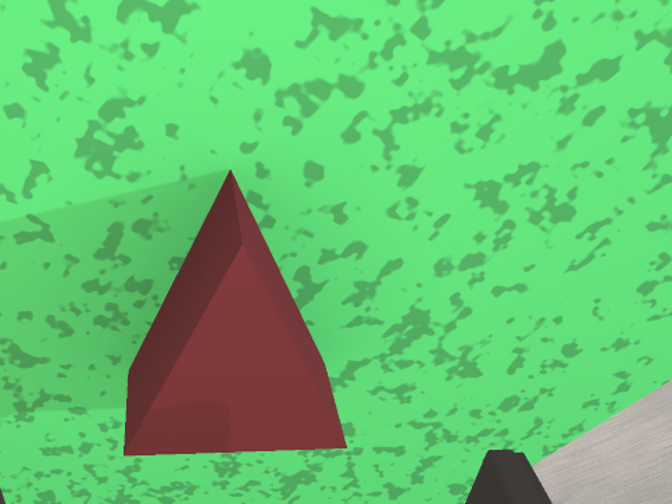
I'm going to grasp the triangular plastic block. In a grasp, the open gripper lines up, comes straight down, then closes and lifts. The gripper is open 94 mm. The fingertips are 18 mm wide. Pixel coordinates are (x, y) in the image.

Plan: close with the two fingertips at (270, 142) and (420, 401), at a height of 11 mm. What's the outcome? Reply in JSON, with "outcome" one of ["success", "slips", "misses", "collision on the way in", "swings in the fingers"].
{"outcome": "misses"}
